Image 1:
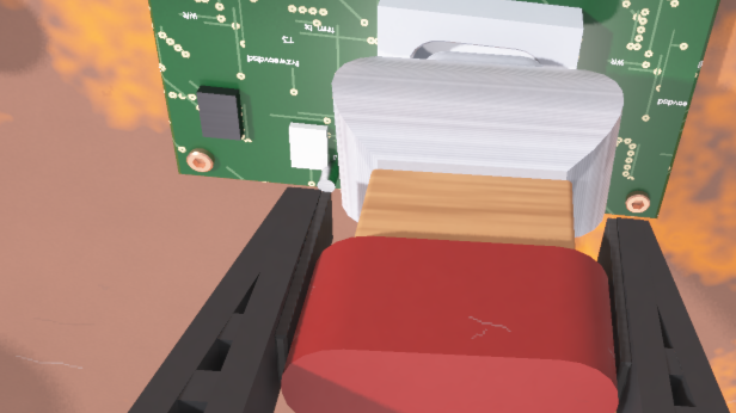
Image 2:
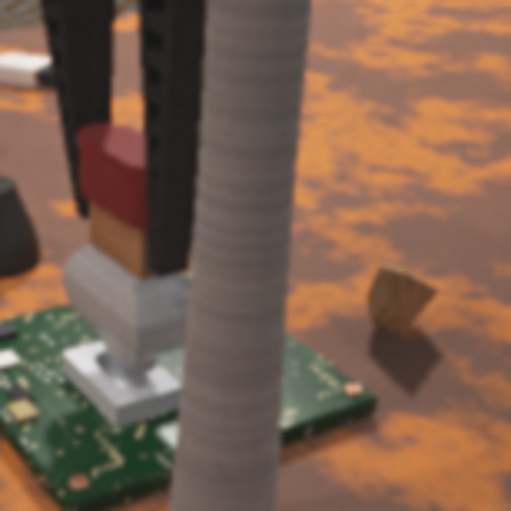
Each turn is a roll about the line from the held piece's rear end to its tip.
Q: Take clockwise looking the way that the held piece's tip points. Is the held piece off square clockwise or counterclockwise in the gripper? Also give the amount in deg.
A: counterclockwise, 3°
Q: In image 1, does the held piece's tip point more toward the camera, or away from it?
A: away
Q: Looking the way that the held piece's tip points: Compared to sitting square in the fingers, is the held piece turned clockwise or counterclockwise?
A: counterclockwise
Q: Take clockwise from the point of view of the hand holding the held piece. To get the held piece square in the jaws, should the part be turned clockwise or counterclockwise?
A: clockwise
